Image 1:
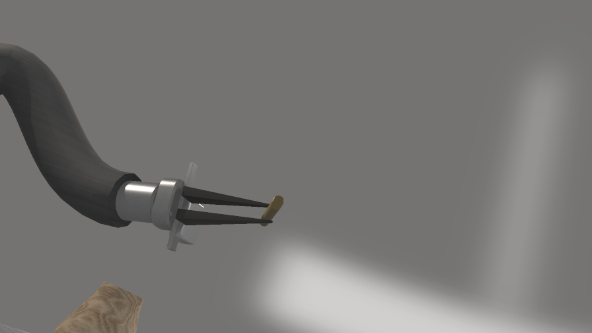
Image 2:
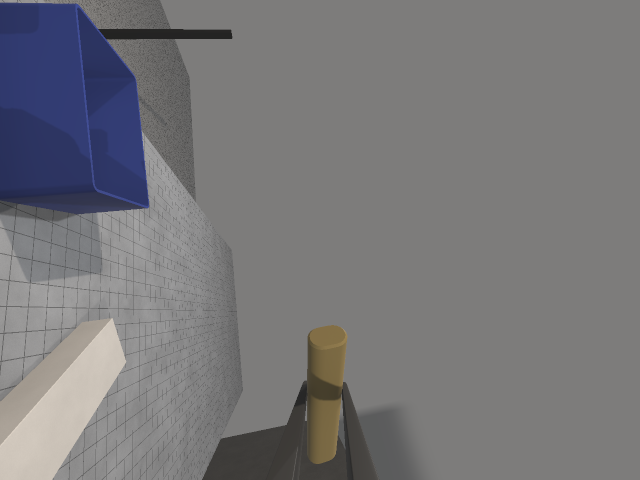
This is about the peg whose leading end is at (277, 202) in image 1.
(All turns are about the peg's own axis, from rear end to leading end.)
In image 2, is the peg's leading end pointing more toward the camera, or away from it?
away
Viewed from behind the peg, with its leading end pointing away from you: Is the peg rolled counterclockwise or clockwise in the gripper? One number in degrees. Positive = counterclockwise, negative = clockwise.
18
